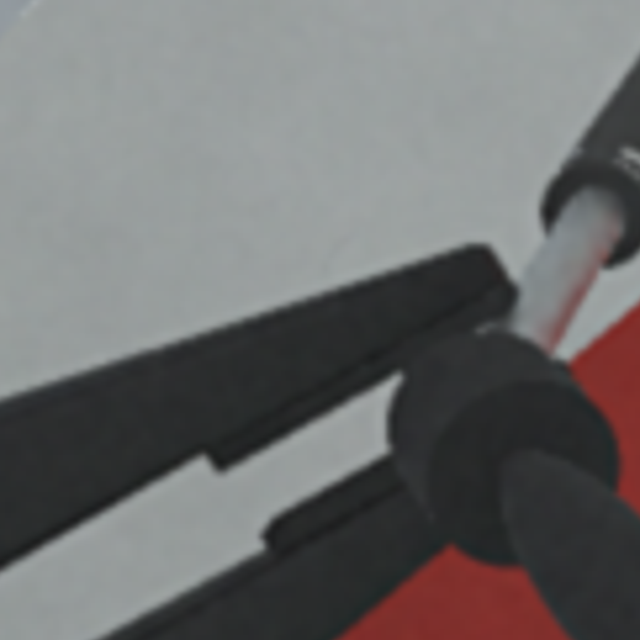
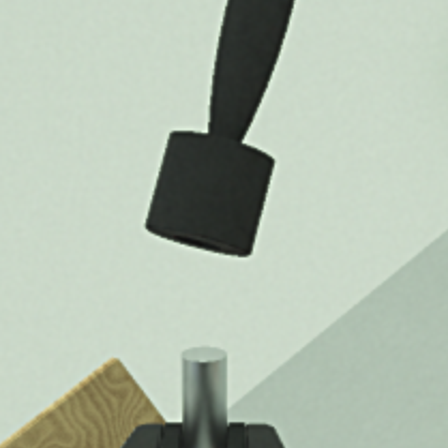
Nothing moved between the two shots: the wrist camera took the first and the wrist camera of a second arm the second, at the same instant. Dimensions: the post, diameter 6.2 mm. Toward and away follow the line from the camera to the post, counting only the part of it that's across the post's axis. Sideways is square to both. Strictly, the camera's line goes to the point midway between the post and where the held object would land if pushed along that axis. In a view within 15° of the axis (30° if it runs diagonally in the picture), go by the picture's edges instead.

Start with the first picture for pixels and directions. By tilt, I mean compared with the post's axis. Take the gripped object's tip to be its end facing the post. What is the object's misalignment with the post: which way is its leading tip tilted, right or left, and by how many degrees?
Left, 22.3 degrees

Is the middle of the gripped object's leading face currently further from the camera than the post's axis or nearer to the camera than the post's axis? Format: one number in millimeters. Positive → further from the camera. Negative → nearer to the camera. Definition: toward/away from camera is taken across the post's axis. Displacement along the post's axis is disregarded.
-3

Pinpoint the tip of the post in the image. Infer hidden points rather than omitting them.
(492, 386)

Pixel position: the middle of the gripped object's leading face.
(479, 418)

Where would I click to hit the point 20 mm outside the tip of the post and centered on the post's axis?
(445, 464)

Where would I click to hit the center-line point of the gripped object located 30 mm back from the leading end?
(592, 558)

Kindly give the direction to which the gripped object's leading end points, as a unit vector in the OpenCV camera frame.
[-0.41, -0.28, 0.87]

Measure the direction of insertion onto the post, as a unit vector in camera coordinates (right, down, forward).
[0.02, -0.26, 0.97]

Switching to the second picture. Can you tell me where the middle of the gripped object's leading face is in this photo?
(197, 242)

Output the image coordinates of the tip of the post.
(204, 354)

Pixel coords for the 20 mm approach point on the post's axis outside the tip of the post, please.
(202, 206)

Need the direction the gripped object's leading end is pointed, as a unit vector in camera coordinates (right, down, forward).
[-0.25, 0.96, -0.14]

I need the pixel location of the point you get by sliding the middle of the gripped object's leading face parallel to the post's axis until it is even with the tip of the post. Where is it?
(198, 348)

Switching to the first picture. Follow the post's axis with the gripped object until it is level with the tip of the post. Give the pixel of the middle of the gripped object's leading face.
(511, 364)

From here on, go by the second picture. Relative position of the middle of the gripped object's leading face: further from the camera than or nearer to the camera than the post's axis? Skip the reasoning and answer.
Further

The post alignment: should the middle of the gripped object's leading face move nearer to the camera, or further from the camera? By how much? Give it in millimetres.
Nearer, 2 mm

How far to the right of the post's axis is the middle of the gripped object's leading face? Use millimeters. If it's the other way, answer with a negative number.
-1
